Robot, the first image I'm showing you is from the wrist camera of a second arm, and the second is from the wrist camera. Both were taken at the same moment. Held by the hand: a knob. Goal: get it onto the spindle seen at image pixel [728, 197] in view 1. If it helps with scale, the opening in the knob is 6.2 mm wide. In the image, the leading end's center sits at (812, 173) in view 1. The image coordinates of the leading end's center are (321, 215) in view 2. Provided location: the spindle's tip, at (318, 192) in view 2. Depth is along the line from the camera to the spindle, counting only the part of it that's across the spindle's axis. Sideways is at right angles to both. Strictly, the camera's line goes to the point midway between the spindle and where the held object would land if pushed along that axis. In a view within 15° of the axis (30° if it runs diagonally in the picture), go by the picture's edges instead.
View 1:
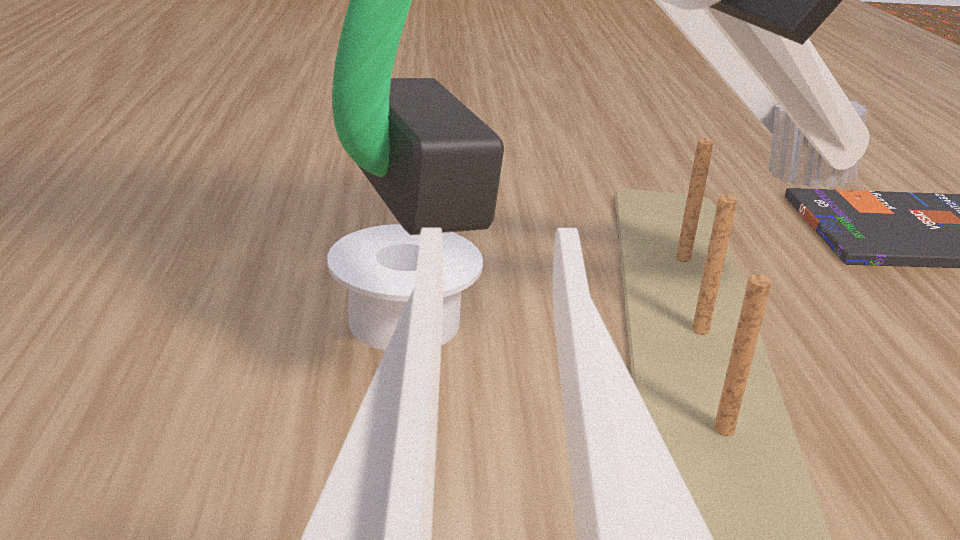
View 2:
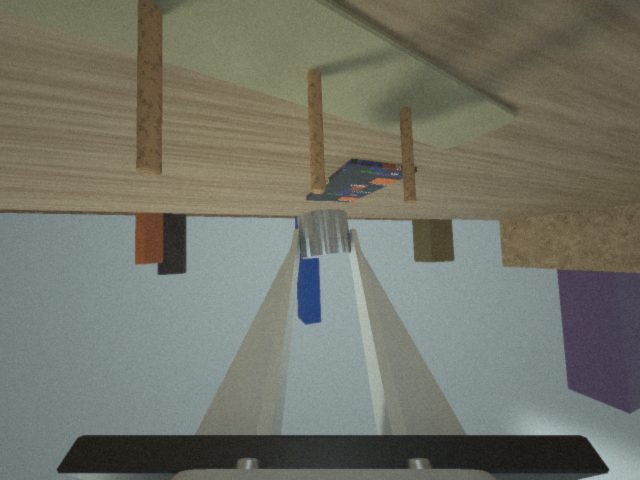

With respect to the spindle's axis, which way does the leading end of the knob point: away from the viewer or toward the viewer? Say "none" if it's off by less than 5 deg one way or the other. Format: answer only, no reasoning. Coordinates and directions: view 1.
none
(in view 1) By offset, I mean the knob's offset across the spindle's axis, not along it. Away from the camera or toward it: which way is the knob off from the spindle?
away
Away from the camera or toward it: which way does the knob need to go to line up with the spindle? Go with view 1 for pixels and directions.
toward
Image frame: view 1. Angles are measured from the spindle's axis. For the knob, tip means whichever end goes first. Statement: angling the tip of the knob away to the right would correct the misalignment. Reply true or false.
false
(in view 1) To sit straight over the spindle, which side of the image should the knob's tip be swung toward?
Left
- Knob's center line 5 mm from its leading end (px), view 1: (814, 158)
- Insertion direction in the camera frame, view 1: [-0.06, 0.88, 0.47]
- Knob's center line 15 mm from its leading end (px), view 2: (324, 242)
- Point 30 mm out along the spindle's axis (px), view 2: (320, 266)
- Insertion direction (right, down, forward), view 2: [-0.04, -1.00, 0.05]
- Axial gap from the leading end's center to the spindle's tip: 4.0 mm
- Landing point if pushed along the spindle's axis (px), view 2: (321, 208)
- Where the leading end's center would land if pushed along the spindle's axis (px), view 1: (809, 184)
